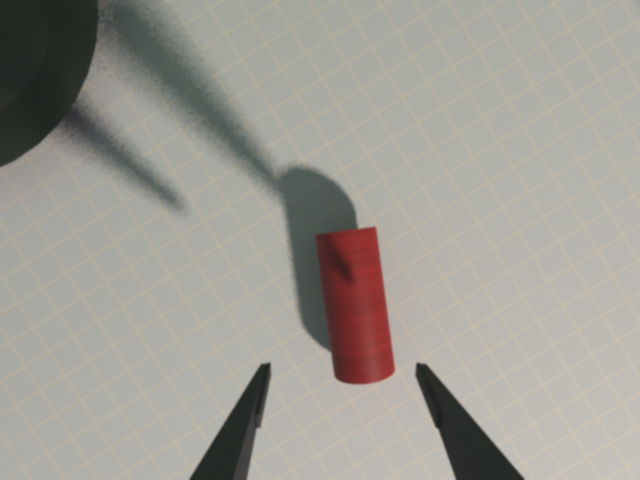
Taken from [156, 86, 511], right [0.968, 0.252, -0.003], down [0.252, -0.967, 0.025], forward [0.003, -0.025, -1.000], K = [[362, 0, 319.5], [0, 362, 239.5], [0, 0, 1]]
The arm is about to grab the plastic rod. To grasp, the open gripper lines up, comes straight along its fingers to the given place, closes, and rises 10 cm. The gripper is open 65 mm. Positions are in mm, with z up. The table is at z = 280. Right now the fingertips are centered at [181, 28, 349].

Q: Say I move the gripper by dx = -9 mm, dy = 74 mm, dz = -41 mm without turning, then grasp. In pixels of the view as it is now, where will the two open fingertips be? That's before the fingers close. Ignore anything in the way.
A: [298, 209] and [414, 209]

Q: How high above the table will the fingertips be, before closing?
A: 28 mm

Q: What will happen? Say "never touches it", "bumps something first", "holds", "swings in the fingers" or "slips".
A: never touches it

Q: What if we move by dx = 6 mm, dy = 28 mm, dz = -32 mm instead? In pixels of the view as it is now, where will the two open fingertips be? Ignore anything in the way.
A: [302, 297] and [423, 297]

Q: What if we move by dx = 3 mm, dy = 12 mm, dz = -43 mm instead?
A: [292, 320] and [406, 320]

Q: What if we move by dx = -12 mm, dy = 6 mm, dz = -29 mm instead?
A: [259, 332] and [382, 332]

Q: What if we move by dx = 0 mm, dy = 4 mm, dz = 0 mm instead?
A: [273, 360] and [417, 360]
